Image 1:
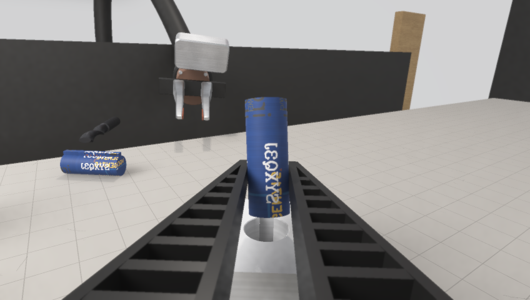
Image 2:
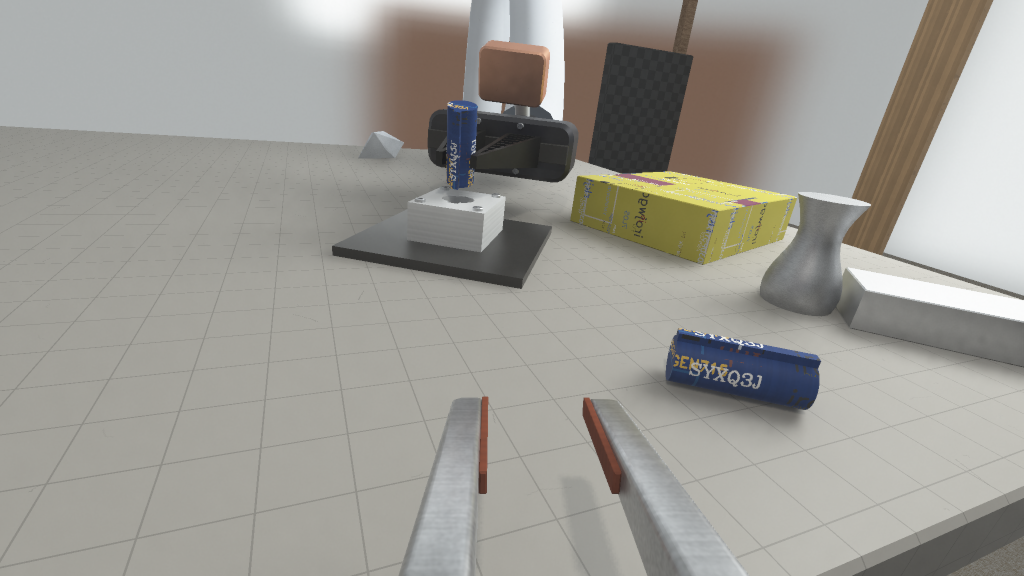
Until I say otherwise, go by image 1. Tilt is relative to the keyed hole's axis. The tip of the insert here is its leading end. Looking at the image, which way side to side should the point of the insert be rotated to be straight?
Left

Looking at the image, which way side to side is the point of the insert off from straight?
Right

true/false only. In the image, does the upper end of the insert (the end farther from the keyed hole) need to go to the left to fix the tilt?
false

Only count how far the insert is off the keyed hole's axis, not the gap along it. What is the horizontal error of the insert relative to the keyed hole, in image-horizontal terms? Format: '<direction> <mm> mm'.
right 1.0 mm

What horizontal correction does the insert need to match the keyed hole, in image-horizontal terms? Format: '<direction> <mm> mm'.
left 1.0 mm

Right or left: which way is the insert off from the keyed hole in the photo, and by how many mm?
Right, 1.0 mm

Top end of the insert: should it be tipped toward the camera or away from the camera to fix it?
toward

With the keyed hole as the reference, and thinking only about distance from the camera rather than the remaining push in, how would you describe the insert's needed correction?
Further from the camera
